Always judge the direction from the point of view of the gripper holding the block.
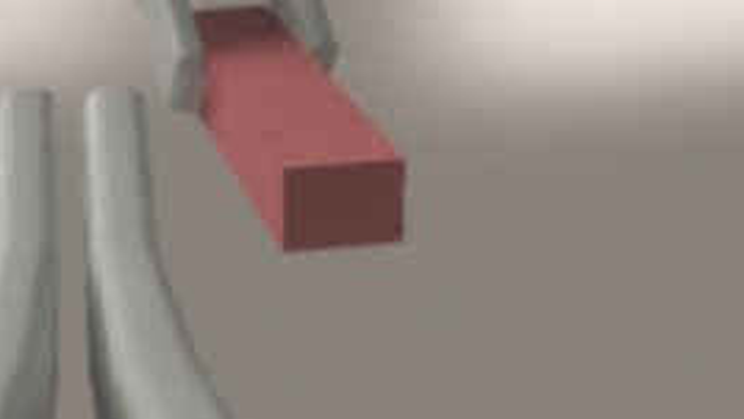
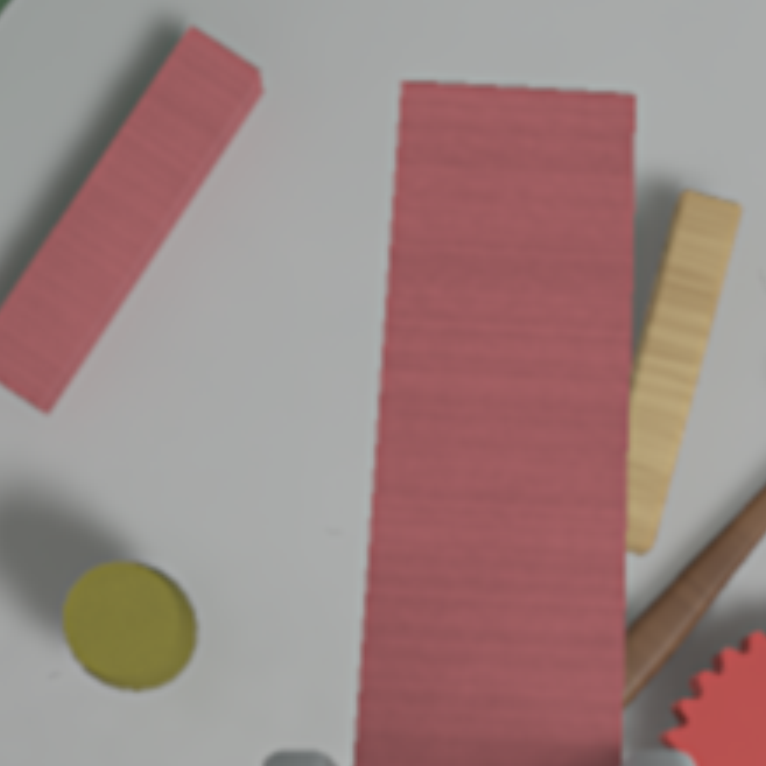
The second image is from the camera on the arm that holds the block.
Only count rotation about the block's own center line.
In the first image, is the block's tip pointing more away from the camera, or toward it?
Toward
